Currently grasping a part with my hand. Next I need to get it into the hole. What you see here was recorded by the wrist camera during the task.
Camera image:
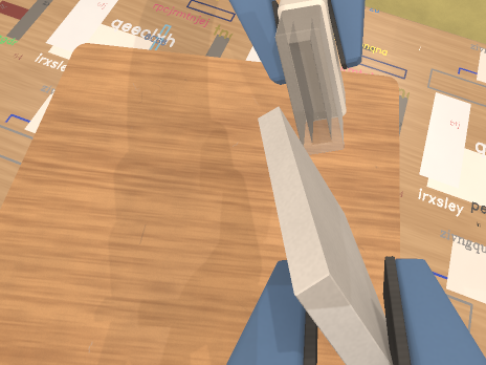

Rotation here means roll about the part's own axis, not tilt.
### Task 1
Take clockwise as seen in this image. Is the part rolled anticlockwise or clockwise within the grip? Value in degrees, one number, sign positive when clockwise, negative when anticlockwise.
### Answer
-26
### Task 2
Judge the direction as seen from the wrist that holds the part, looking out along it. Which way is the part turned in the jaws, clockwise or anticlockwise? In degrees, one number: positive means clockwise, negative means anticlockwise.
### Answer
-26
